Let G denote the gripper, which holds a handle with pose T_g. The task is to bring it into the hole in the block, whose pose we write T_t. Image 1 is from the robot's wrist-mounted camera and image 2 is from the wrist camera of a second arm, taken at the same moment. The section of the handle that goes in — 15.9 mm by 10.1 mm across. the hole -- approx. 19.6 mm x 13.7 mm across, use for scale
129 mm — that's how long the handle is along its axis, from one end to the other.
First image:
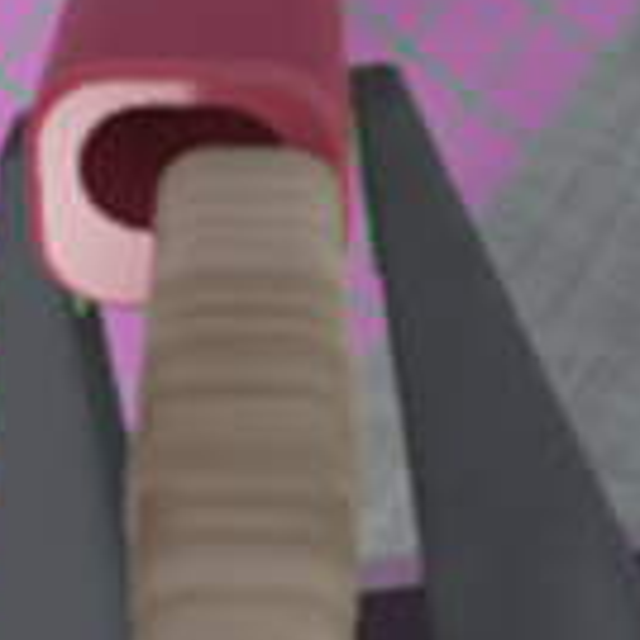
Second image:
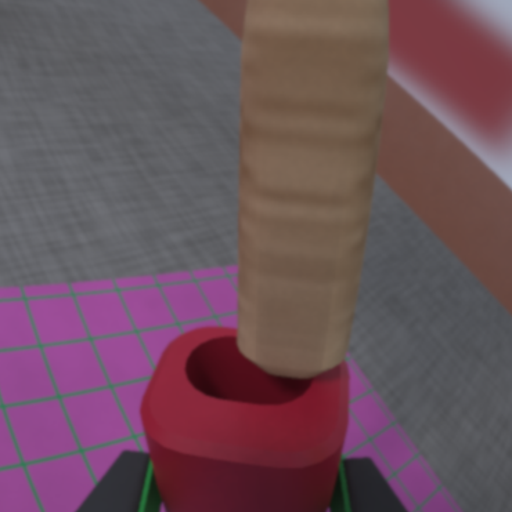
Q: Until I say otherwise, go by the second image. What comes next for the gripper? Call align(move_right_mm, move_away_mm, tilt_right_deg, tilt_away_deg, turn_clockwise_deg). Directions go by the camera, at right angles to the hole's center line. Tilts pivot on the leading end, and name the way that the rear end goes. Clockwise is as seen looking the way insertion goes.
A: align(-6.1, 0.3, -1, 0, -1)

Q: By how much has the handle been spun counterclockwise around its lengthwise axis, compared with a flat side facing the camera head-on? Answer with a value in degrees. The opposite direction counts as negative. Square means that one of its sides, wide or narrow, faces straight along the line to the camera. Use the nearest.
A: -3.4
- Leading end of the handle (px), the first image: (250, 178)
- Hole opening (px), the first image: (182, 170)
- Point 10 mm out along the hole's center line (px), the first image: (176, 225)
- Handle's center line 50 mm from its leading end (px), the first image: (244, 536)
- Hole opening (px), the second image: (249, 368)
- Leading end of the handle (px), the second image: (290, 362)
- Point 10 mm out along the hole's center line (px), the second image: (249, 320)
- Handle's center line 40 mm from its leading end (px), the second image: (312, 97)
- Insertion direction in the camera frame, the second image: [-0.02, 0.93, 0.37]
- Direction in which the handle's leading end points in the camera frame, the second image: [-0.03, 0.93, 0.36]
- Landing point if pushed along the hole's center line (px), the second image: (290, 371)
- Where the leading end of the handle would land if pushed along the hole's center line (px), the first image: (250, 167)

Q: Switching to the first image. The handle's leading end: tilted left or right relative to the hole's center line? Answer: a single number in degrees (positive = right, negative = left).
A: -0.8

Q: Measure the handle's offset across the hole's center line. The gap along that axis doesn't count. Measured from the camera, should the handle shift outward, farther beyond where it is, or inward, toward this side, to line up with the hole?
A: Outward

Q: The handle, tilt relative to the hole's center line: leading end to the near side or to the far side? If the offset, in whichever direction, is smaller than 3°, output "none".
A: none
